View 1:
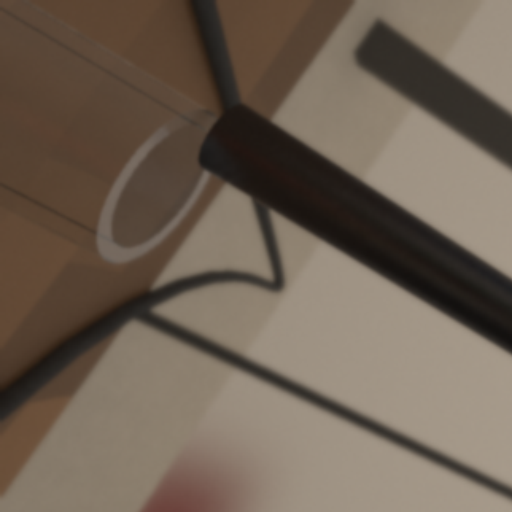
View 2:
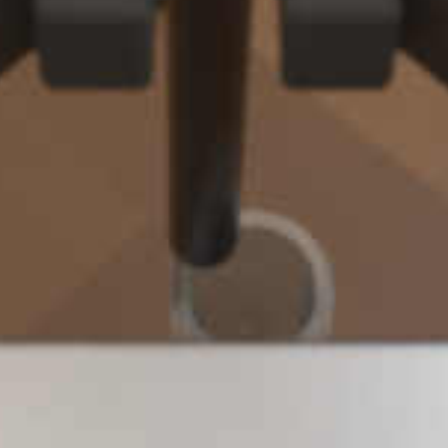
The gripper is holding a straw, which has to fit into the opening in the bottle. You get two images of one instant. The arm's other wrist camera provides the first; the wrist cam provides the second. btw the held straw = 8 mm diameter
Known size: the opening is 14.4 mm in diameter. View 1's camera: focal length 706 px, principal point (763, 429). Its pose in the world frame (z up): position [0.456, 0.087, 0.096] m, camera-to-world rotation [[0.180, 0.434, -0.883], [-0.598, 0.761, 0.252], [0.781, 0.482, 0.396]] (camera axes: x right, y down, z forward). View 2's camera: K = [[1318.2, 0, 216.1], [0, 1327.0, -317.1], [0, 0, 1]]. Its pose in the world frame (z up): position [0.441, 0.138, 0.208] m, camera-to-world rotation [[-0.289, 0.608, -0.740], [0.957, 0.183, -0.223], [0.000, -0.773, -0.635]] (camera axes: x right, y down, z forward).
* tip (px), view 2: (203, 233)
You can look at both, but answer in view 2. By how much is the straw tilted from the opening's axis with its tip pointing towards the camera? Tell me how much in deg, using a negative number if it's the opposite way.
-1
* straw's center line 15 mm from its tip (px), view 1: (368, 226)
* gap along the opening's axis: 1.5 mm
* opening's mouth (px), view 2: (252, 287)
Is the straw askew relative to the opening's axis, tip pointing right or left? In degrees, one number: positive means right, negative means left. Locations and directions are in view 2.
-1
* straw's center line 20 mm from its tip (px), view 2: (206, 137)
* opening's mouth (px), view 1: (163, 187)
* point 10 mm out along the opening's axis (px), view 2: (253, 241)
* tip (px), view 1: (224, 136)
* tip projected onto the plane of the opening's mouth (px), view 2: (203, 240)
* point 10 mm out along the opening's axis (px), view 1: (269, 245)
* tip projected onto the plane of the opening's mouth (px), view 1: (208, 127)
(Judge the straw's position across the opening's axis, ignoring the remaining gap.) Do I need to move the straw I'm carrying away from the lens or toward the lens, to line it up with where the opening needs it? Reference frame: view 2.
I need to move it toward the lens.
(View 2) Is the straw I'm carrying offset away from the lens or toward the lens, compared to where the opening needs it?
It's offset away from the lens.
